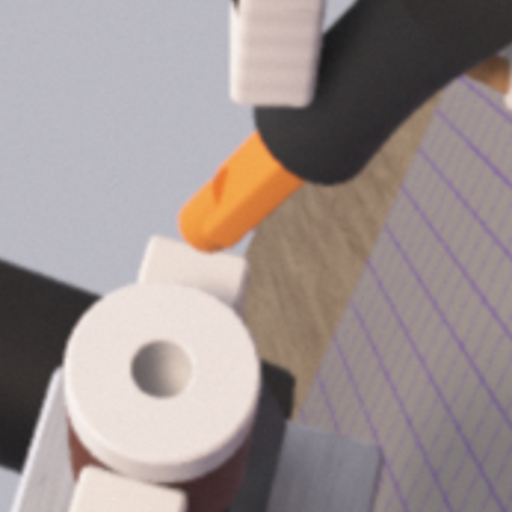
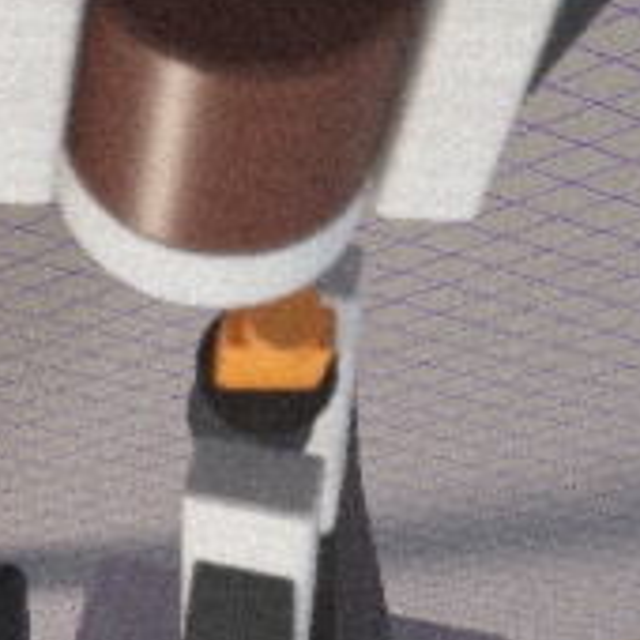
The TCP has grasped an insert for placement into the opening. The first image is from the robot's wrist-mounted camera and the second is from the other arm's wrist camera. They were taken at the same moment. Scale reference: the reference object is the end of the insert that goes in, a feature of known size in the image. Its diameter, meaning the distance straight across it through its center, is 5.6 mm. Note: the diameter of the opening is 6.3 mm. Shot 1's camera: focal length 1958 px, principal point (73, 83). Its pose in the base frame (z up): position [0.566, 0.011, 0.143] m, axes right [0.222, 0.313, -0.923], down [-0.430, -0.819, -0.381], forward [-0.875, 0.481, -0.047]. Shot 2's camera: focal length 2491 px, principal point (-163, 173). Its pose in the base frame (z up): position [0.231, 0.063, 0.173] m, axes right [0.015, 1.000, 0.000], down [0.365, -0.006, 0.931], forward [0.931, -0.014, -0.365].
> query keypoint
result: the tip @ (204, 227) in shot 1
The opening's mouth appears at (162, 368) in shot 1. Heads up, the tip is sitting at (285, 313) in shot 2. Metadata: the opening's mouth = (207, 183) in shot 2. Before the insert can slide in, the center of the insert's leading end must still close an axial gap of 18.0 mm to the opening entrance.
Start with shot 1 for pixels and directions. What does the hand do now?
Tilt the insert's rear end 22 deg left, pivoting on its tip. Move the insert 3.0 mm left and 7.1 mm to the near side. Then slide it straight in.
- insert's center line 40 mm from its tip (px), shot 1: (418, 26)
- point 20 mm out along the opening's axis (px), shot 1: (167, 284)
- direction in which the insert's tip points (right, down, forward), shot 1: [-0.36, 0.45, 0.81]
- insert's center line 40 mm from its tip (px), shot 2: (254, 401)
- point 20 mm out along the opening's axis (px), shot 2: (177, 345)
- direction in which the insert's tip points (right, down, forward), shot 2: [-0.11, -0.25, -0.96]
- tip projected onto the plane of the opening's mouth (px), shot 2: (321, 165)
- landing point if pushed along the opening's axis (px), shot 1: (197, 306)
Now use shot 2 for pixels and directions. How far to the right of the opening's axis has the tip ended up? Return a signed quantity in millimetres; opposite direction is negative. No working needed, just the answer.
7.0
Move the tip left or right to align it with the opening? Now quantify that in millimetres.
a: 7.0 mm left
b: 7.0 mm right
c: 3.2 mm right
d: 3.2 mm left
a
